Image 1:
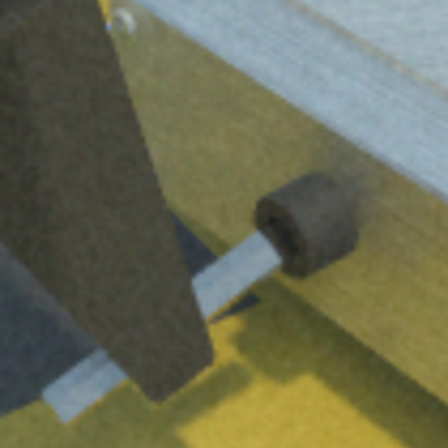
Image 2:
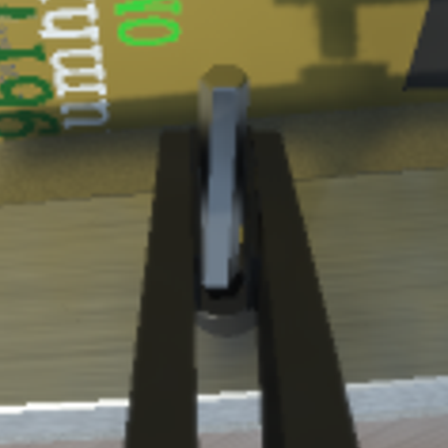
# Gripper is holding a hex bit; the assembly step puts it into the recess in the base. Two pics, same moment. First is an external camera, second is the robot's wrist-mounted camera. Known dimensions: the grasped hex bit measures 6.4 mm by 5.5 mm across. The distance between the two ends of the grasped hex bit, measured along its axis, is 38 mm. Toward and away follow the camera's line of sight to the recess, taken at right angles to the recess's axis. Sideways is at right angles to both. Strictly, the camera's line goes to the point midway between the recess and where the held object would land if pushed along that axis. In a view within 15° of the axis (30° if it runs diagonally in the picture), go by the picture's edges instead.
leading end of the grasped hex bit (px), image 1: (272, 247)
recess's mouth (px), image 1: (281, 239)
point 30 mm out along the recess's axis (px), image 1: (108, 332)
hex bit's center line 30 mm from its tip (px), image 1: (99, 376)
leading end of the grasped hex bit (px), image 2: (215, 274)
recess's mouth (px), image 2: (222, 278)
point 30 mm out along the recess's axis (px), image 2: (200, 192)
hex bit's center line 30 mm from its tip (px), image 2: (222, 123)
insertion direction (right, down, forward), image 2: [0.14, 0.43, 0.89]
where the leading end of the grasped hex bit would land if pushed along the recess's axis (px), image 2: (217, 280)
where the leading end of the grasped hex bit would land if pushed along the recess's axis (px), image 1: (284, 240)
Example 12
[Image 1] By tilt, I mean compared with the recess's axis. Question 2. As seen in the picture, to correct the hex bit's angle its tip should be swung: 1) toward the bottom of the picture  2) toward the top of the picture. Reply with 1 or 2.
1
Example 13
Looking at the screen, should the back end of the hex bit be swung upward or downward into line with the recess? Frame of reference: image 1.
upward
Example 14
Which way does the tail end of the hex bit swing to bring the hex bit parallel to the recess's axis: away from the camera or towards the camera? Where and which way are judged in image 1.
towards
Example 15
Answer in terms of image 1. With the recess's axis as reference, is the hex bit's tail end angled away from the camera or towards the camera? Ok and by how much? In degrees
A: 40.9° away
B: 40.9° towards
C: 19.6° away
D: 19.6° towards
C
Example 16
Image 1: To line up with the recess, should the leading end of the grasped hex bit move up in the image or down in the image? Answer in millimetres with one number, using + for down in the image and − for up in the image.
0
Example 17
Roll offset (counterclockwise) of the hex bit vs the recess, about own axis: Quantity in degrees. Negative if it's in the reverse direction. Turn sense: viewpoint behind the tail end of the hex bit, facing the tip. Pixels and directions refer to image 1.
0.0
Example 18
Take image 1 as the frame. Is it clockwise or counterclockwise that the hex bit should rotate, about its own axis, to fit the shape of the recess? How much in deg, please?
0.0°
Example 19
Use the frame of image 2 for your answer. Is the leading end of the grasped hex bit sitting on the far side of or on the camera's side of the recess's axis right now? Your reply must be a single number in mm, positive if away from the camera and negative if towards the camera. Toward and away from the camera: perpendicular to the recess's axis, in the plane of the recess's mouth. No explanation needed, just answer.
0
